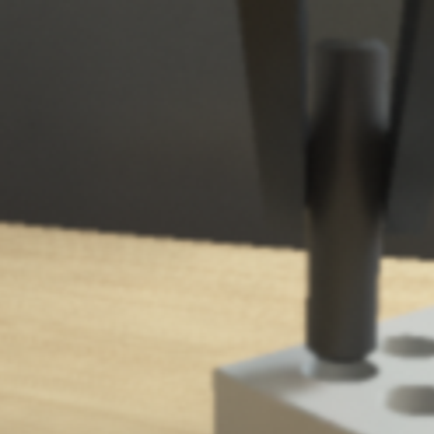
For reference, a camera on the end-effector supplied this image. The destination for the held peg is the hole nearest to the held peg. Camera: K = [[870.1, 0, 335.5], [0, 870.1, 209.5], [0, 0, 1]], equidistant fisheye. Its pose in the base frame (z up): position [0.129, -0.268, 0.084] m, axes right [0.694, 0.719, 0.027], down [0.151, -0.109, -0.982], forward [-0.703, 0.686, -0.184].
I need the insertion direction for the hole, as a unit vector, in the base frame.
[0.00, 0.00, -1.00]
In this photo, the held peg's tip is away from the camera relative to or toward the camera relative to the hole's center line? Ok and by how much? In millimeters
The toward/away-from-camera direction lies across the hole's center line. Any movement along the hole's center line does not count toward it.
Can't tell exactly from this view: somewhere between 7.0 mm toward and 3.0 mm away. I'd look again from closer, or from another side.
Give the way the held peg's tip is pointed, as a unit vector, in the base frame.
[0.00, 0.00, -1.00]
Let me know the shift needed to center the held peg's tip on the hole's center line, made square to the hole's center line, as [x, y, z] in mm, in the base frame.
[-0.6, 1.0, 0.0]
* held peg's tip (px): (340, 354)
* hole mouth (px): (341, 369)
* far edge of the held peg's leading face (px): (341, 344)
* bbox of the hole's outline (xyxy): [302, 355, 380, 383]
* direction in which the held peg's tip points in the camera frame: [-0.03, 0.98, 0.18]
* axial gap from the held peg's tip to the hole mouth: 4.2 mm
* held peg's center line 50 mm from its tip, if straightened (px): (347, 137)
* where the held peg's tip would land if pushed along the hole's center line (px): (340, 371)
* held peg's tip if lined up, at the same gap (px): (342, 352)
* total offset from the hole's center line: 1.2 mm
